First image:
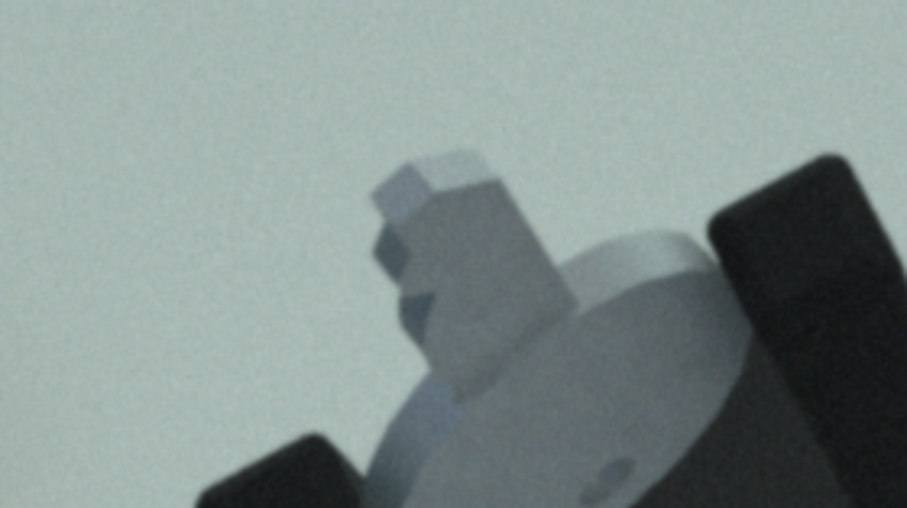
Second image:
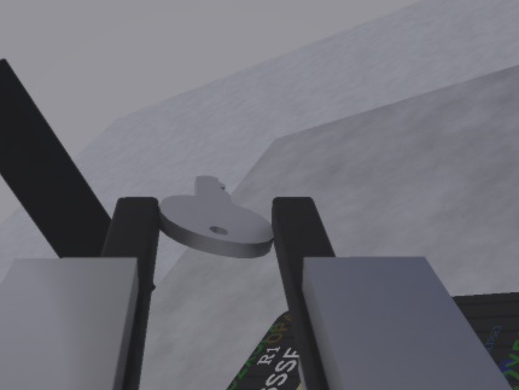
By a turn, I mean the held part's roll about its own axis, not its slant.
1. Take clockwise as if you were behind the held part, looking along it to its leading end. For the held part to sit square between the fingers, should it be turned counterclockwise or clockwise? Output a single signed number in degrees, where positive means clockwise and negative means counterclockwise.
-13
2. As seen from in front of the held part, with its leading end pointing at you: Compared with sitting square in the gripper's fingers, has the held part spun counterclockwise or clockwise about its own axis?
Counterclockwise
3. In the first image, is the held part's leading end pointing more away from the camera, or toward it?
Toward
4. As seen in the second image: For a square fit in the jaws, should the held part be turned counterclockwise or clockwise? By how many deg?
13° counterclockwise
